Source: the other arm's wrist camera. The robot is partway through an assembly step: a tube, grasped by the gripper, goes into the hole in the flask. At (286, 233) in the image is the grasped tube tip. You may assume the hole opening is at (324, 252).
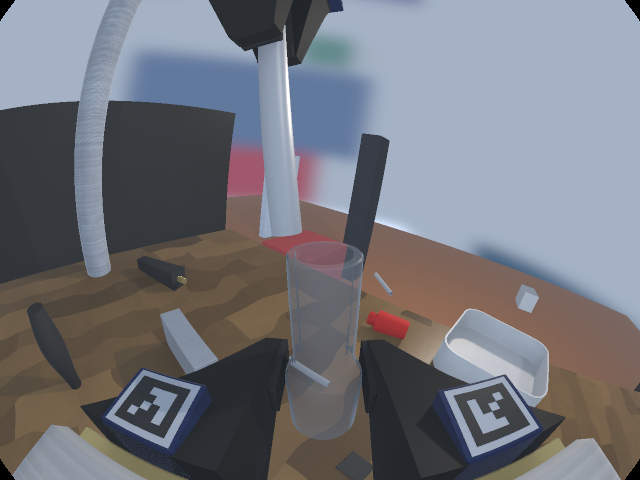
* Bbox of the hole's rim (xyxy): [294, 243, 354, 265]
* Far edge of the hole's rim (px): (322, 243)
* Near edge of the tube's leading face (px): (285, 236)
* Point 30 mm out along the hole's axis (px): (324, 119)
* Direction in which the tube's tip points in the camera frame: [0.09, 0.97, 0.21]
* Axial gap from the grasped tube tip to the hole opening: 4.0 mm
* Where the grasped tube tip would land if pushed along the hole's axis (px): (287, 248)

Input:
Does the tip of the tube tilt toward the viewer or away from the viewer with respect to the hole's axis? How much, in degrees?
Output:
Toward, 6°

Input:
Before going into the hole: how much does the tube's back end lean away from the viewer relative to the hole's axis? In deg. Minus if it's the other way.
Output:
6

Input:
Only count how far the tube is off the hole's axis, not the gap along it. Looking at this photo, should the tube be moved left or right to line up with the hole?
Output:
It should be moved right.

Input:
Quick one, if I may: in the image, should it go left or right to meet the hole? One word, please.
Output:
right

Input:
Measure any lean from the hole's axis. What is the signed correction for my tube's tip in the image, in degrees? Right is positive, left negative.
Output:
-5°

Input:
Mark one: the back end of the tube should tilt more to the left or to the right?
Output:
right

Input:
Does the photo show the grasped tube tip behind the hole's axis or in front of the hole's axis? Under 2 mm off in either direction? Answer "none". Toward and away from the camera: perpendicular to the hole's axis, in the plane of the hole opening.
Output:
Behind

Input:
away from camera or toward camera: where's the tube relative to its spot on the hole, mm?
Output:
away from camera, 3.2 mm
